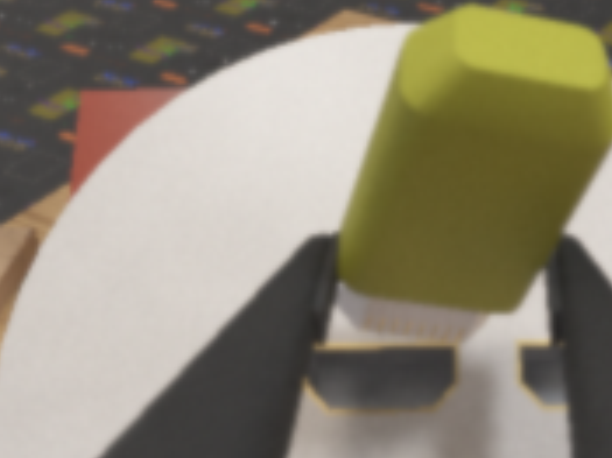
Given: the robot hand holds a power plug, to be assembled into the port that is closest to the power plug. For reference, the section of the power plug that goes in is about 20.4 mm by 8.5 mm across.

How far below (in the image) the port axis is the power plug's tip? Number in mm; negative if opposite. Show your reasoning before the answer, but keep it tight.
Leading end at (410, 310), port at (381, 377)
Gap along the axis ≈ 12.2 mm
Pushed straight in, it lands at (414, 331)
Its miss has a component of 46.3 px toward the top of the picture
Scale that way ≈ 7.01 px/mm
Offset = 46.3 / 7.01 = 6.6 mm
Answer: -6.6
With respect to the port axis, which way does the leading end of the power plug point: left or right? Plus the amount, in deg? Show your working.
Leading end at (410, 310)
50 mm back along its center line: (525, 57)
If it were straight, that would be at (386, 181)
The difference has a component of 136.4 px right
At about 10.04 px/mm, that's 136.4 / 10.04 = 13.6 mm
Its rear end leans asin(13.6 / 50) = 16° that way, so its leading end points left
Answer: 16° left
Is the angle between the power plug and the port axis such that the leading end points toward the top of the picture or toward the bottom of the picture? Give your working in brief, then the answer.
Leading end at (410, 310)
50 mm back along its center line: (525, 57)
If it were straight, that would be at (386, 181)
The difference has a component of 142.4 px toward the top of the picture
At about 9.23 px/mm, that's 142.4 / 9.23 = 15.4 mm
Its rear end leans asin(15.4 / 50) = 18° that way, so its leading end points toward the bottom of the picture
Answer: down
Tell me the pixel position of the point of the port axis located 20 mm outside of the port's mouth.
(370, 346)
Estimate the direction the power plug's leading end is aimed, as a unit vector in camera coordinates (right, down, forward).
[-0.29, 0.63, 0.72]
